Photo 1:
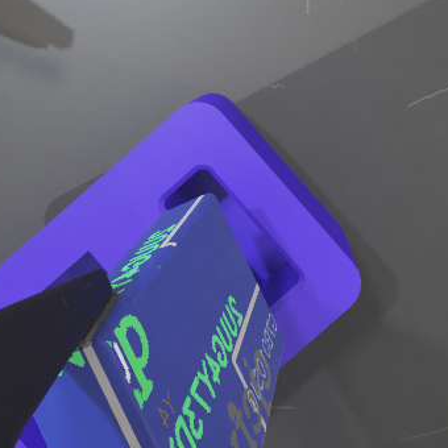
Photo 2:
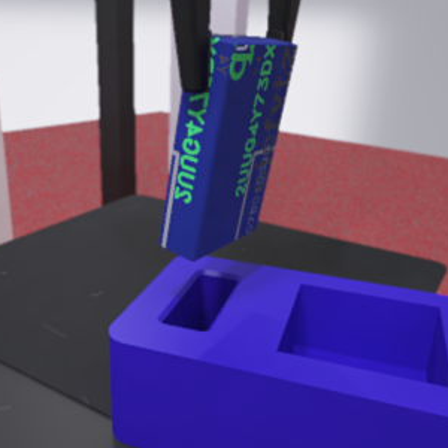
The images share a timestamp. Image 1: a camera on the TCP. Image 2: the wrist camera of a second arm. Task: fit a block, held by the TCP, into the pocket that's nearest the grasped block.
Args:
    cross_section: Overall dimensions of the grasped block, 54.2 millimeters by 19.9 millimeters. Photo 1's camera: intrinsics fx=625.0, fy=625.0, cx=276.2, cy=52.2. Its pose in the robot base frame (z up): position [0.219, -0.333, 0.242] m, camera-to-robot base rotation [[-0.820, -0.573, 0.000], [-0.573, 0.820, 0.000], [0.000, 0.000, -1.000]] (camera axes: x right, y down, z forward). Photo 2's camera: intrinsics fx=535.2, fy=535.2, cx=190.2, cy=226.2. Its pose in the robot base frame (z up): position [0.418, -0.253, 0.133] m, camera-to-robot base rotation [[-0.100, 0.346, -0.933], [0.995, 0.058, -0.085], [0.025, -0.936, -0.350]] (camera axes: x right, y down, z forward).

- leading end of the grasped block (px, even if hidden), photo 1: [222, 279]
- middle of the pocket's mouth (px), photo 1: [231, 242]
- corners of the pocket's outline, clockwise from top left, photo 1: [159, 204], [203, 166], [303, 280], [259, 318]
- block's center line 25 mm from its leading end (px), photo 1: [203, 318]
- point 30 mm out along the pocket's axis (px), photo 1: [224, 271]
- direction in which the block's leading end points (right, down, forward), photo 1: [0.12, -0.08, 0.99]
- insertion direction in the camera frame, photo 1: [0.00, 0.00, 1.00]
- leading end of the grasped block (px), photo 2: [210, 236]
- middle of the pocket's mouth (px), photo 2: [203, 297]
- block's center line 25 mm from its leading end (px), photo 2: [220, 185]
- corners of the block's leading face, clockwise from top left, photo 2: [157, 245], [224, 215], [256, 229], [193, 262]
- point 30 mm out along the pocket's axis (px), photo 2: [205, 238]
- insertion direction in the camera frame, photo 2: [-0.02, 0.94, 0.35]
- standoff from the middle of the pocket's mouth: 31 mm
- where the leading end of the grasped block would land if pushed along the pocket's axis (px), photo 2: [208, 296]
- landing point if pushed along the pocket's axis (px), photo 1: [229, 248]

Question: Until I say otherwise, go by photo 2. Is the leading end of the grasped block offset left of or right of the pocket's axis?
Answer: right

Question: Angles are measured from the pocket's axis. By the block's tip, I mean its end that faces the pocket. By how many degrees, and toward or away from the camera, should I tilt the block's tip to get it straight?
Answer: 4 degrees, toward the camera.

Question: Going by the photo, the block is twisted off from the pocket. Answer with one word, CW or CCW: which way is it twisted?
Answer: CW

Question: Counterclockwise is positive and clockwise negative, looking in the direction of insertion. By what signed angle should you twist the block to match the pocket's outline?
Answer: +16°

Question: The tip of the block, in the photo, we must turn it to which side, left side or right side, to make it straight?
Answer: right

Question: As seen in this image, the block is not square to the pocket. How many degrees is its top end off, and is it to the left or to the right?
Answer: 8 degrees, to the right

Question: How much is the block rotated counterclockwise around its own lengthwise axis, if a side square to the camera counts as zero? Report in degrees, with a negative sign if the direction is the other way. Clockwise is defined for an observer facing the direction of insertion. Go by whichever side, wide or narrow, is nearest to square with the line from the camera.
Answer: -29

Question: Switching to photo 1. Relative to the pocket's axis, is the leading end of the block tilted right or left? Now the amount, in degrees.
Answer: 6° right
